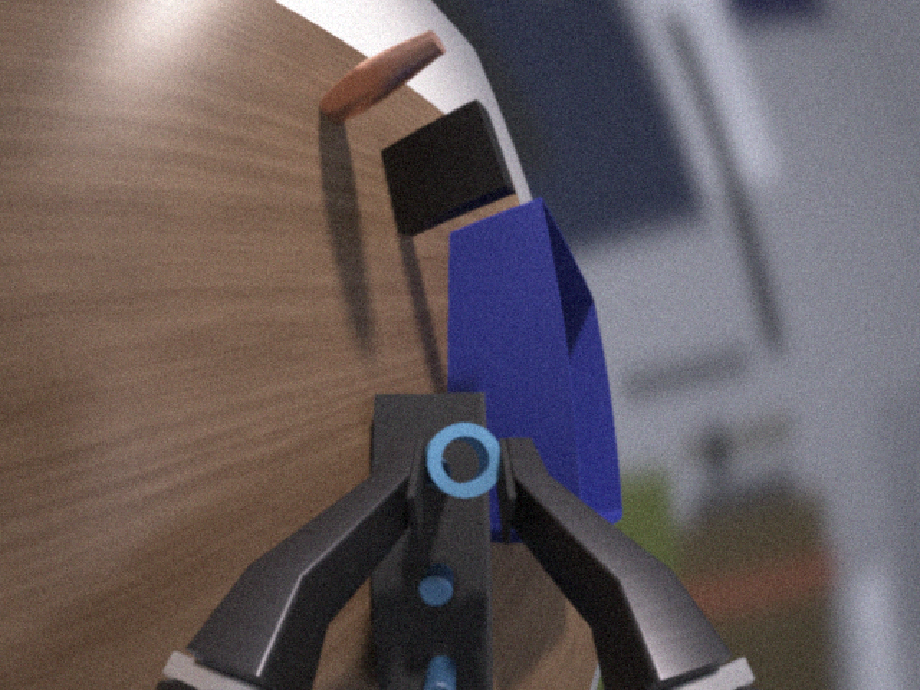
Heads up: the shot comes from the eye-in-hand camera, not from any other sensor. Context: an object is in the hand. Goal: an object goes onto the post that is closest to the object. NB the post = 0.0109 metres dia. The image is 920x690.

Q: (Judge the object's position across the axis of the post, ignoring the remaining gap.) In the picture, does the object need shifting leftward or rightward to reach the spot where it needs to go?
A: It needs shifting leftward.
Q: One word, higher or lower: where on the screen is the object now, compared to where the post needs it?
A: higher
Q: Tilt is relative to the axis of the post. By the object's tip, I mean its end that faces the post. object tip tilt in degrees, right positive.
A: -11
